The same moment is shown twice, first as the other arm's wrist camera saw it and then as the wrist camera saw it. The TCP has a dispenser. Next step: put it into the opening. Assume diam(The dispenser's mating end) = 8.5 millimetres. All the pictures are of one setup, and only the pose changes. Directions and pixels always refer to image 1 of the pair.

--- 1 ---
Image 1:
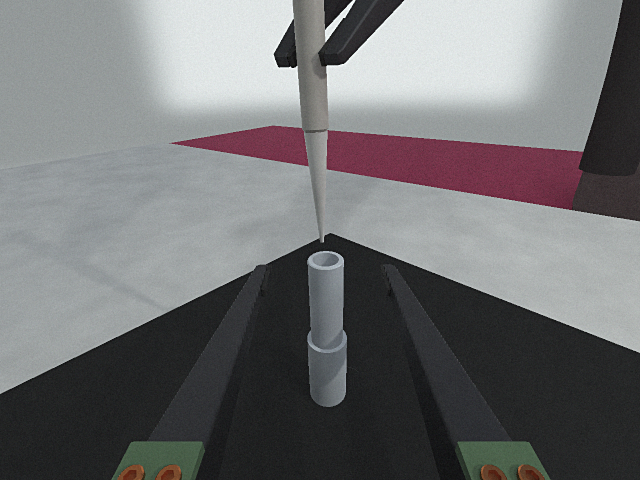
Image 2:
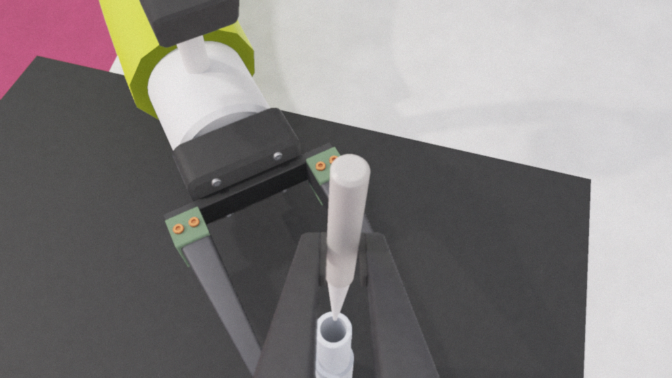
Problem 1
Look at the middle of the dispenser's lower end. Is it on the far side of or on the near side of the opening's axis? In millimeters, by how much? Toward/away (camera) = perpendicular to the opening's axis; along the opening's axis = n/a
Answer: 1 mm to the near side
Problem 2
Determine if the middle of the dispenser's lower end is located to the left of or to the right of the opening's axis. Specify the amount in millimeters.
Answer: 1 mm left
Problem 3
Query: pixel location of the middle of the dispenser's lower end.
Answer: (322,241)
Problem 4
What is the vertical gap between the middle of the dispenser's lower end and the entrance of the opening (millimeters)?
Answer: 9

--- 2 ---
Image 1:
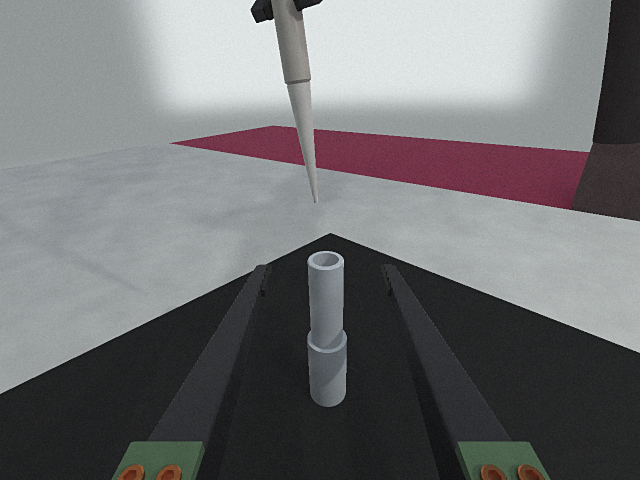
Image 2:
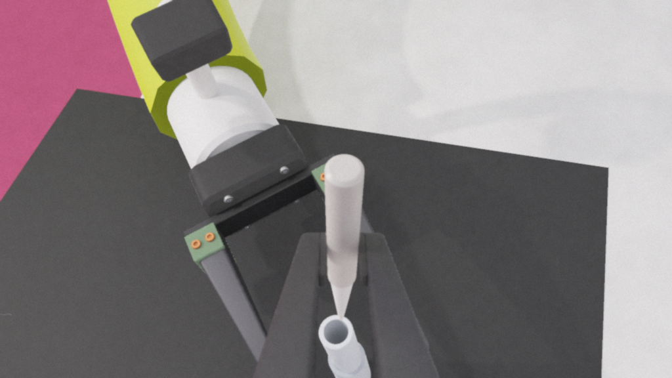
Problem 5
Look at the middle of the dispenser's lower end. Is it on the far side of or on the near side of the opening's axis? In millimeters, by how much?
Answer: 4 mm to the far side
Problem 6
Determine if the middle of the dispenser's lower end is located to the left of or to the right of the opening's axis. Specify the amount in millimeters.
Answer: 3 mm left
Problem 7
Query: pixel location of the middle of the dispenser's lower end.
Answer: (316,202)
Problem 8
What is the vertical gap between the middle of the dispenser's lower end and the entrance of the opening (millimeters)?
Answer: 25

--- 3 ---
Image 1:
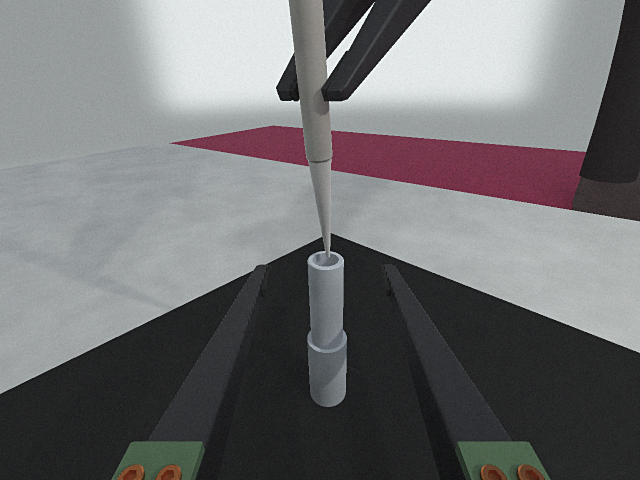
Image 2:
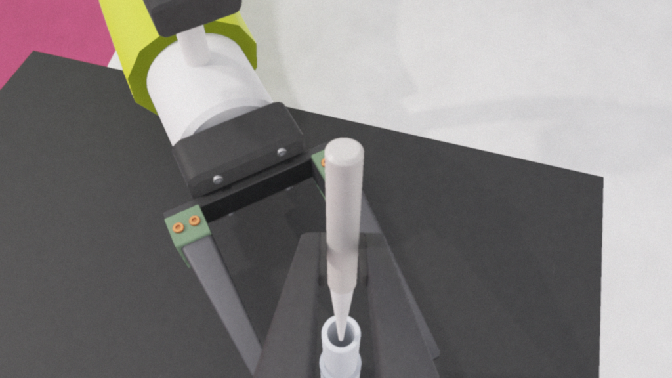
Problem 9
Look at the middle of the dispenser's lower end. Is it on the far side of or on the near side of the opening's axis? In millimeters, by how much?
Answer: 2 mm to the far side
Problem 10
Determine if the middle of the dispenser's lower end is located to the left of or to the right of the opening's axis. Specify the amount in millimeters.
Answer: 1 mm right
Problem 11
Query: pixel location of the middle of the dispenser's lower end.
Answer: (328,256)
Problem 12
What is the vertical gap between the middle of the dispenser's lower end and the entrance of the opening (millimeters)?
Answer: 0

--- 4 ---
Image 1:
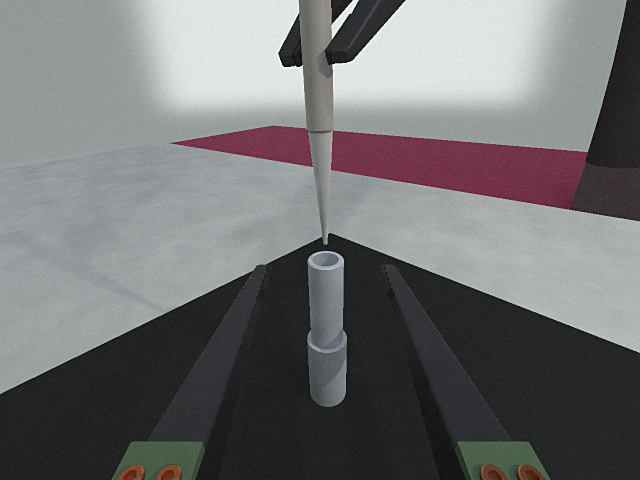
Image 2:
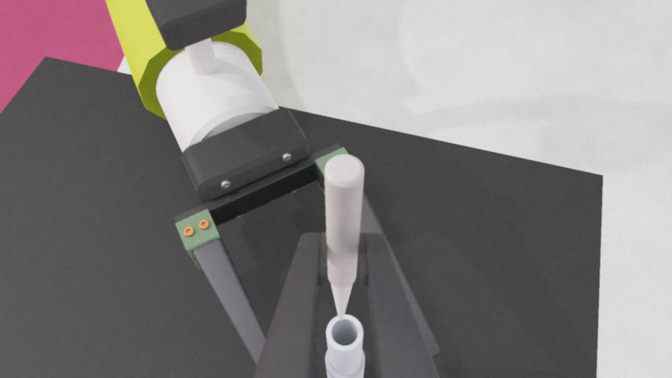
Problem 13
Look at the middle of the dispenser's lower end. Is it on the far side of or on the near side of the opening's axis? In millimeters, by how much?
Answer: 3 mm to the near side
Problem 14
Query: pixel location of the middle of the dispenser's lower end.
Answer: (325,243)
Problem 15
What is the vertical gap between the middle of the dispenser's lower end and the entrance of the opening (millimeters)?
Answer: 9
